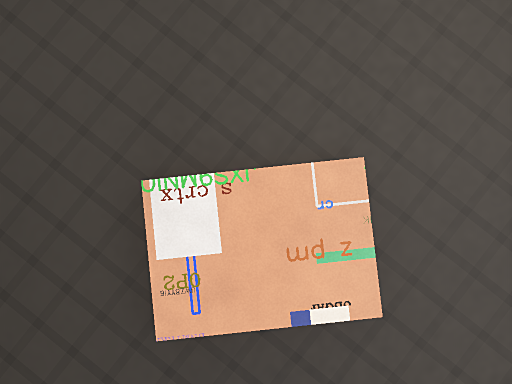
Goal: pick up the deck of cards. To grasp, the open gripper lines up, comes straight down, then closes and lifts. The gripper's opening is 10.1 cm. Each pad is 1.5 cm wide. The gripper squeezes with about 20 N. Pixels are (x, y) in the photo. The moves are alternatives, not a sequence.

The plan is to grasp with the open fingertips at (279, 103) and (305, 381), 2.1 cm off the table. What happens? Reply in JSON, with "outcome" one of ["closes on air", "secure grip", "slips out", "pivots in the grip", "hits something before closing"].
{"outcome": "closes on air"}

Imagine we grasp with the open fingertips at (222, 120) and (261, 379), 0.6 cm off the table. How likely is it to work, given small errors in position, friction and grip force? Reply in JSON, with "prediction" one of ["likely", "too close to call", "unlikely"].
{"prediction": "likely"}

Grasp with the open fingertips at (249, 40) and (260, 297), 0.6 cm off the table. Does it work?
No.
